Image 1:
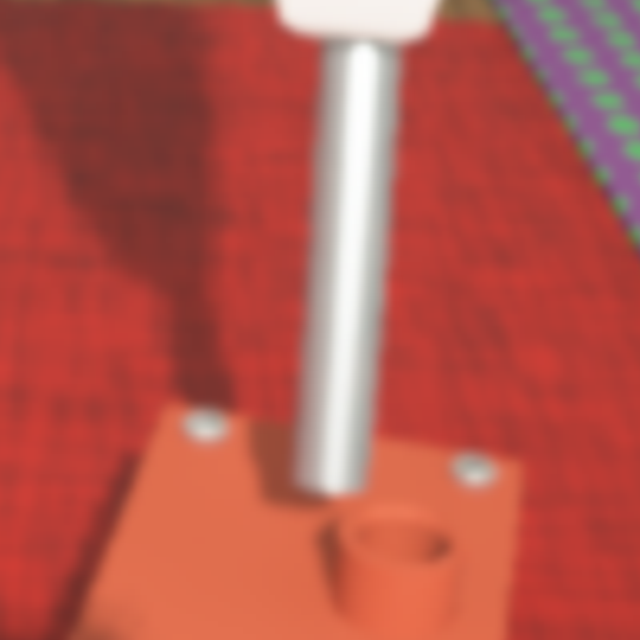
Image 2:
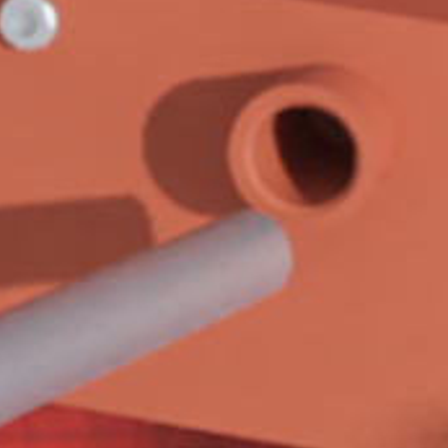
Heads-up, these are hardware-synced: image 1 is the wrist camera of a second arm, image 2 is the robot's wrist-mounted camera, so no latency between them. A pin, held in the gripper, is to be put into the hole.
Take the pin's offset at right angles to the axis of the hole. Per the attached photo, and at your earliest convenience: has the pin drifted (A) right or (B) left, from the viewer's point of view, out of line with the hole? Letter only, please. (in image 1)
B

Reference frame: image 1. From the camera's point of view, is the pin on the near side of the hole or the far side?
The far side.

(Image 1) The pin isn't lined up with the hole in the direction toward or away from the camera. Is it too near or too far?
Too far

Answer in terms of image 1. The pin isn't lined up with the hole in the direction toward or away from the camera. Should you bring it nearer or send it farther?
Nearer

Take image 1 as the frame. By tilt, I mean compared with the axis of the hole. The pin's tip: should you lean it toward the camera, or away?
away

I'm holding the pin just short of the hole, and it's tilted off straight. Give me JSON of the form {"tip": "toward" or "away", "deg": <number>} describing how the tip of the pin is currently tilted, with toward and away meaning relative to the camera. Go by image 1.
{"tip": "toward", "deg": 21}

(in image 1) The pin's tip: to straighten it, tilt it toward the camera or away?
Away, by 21°.

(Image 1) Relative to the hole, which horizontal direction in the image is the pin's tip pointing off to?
Right
